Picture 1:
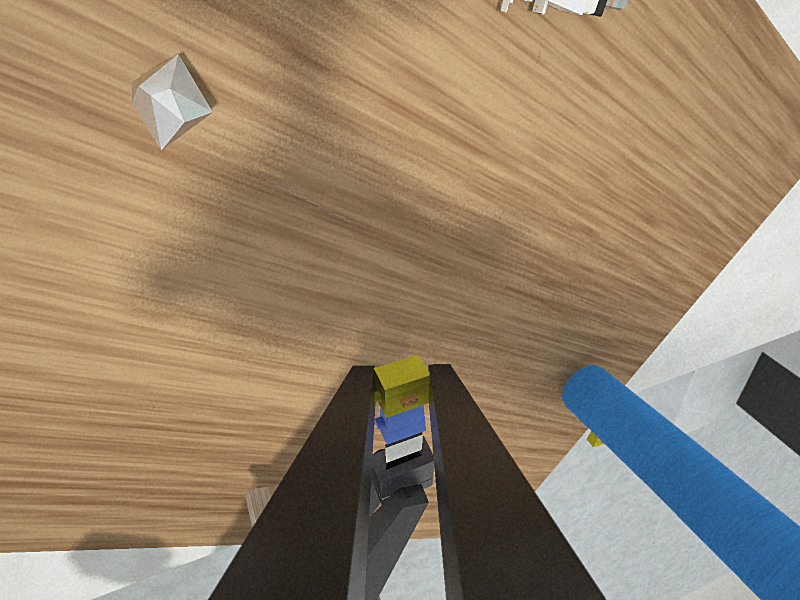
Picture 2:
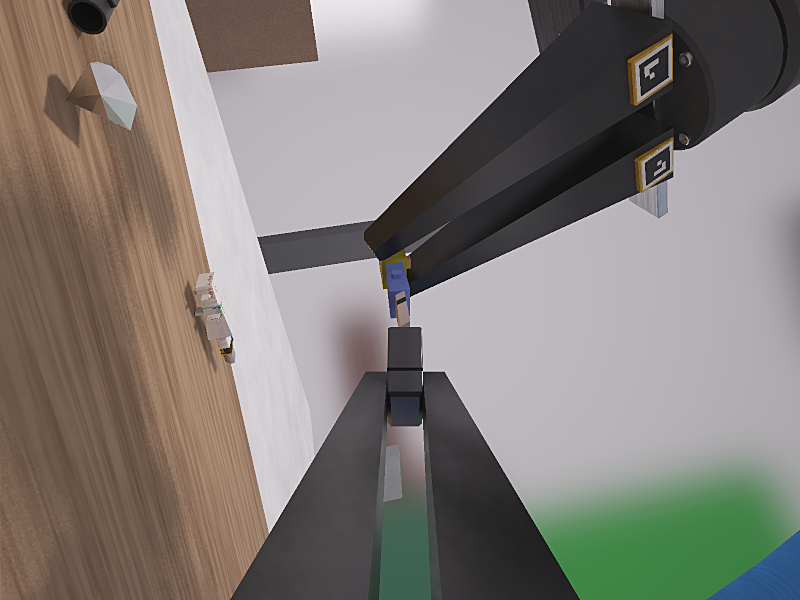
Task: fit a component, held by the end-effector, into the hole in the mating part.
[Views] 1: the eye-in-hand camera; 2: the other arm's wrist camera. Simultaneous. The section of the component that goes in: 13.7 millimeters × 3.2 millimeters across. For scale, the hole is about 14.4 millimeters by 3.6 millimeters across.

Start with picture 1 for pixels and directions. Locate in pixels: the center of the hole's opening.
[402, 458]
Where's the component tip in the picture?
[402, 452]
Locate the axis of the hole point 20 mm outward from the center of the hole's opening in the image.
[401, 432]
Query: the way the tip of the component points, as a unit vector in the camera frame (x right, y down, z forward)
[0.00, 0.77, 0.63]
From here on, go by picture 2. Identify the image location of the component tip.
[405, 334]
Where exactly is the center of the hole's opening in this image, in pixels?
[405, 346]
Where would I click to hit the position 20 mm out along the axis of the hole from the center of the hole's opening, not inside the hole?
[405, 299]
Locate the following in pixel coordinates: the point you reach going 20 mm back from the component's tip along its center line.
[397, 291]
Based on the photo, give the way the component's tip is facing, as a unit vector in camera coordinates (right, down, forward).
[0.14, 0.72, -0.68]
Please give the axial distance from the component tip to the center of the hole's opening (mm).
4.8
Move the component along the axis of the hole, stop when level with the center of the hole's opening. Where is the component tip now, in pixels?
[405, 346]
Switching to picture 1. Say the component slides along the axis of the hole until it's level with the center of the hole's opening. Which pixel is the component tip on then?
[402, 458]
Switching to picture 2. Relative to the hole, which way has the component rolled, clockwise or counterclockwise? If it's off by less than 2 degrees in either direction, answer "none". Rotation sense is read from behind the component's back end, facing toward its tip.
none
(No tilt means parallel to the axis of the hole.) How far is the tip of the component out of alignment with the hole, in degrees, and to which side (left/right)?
8 degrees, right
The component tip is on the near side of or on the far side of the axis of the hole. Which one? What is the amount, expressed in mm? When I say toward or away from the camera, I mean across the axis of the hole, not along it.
0.0 mm
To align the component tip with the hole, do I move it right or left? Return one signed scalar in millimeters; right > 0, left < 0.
-0.2
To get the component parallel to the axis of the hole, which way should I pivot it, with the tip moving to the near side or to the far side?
far side
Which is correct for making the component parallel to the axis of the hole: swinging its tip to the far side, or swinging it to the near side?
far side
